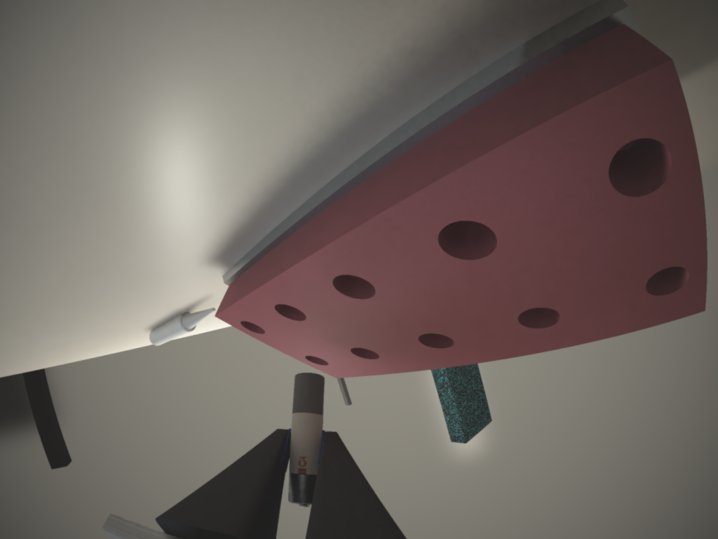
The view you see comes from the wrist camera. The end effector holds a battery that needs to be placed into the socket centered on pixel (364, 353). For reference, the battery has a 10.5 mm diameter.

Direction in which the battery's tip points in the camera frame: [0.00, -0.83, 0.55]

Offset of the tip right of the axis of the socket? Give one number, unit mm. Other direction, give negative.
-17.1

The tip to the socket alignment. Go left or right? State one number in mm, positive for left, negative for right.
-17.1

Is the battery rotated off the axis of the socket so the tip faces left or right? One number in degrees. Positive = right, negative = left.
-13.5
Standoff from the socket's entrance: 16.6 mm
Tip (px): (309, 376)
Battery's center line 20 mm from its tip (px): (306, 432)
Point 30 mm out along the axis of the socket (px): (345, 428)
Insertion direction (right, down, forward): [0.24, -0.81, 0.53]
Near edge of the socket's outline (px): (367, 349)
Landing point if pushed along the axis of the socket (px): (323, 334)
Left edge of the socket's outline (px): (350, 349)

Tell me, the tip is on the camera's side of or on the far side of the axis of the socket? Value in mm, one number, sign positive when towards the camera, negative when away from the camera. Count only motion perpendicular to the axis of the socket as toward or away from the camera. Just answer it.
8.1

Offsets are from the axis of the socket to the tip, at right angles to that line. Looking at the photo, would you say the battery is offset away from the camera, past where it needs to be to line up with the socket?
No
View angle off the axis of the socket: 71.1 deg
